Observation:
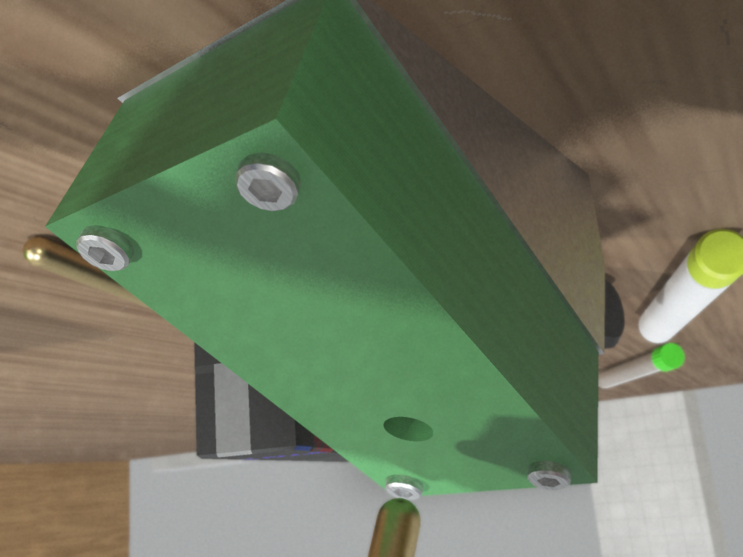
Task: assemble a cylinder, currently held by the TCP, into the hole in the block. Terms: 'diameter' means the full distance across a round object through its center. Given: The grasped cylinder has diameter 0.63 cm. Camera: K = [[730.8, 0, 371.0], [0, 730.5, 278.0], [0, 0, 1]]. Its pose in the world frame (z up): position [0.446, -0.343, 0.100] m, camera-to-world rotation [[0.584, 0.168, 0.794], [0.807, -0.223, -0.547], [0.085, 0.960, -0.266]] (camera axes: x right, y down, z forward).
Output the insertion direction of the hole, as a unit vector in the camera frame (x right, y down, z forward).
[0.19, -0.78, 0.60]
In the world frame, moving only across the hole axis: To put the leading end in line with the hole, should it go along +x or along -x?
-x
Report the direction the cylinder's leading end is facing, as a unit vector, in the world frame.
[0.46, 0.04, -0.88]
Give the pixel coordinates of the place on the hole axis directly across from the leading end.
(396,497)
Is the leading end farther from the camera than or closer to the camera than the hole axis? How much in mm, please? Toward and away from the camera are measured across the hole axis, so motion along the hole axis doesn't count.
farther, 0.6 mm
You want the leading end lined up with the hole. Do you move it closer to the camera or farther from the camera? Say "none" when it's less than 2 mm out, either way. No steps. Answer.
none
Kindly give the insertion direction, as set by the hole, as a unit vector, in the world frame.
[0.46, 0.00, -0.89]
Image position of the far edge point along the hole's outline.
(406,440)
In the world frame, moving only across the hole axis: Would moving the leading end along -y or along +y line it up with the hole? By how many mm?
-y, 0.5 mm
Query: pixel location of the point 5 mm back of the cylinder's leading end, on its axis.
(395,534)
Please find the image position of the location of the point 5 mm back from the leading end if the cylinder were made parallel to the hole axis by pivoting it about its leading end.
(397,534)
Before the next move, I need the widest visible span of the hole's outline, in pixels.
51 px
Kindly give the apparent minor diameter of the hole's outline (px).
23 px
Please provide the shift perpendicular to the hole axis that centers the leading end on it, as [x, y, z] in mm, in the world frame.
[-1.0, -0.5, -0.5]
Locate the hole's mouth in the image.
(408,429)
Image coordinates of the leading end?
(403,500)
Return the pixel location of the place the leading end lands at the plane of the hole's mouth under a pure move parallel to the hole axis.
(415,432)
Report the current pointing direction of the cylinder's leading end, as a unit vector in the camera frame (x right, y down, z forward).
[0.23, -0.78, 0.58]
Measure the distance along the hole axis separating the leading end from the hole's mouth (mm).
10.8 mm
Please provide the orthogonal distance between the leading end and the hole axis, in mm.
1.2 mm
